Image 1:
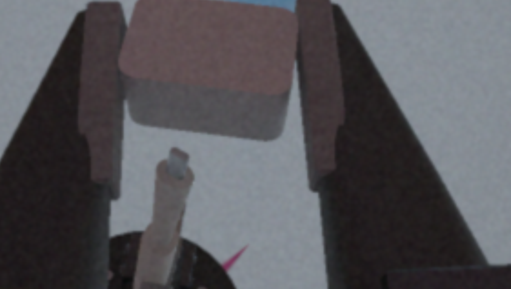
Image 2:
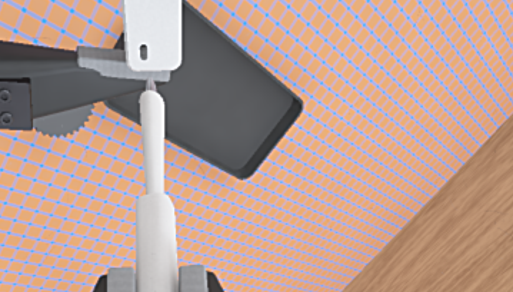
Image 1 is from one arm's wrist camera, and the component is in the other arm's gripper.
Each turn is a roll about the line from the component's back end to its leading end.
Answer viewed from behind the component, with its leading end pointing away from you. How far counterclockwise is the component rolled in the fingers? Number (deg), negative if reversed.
18

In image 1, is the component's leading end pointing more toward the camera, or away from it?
toward
